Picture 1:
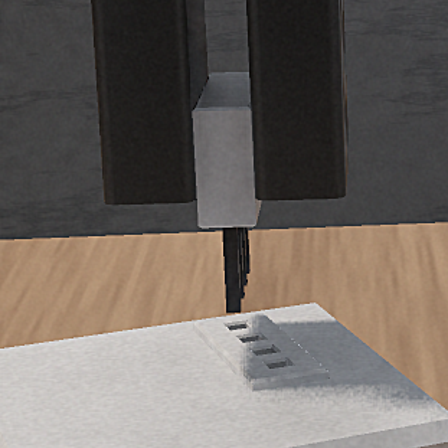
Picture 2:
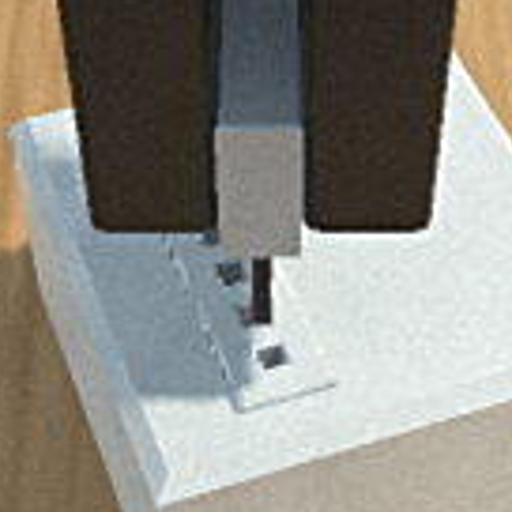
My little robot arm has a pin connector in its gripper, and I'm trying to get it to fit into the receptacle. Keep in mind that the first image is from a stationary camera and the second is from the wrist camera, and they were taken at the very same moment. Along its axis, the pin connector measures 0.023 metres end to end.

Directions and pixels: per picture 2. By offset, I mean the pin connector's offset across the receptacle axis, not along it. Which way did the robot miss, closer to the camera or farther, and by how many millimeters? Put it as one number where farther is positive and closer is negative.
-0.8 mm
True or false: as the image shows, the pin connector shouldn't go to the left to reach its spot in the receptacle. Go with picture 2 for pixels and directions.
False
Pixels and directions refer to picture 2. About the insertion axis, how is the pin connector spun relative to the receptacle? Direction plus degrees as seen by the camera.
CW 20°
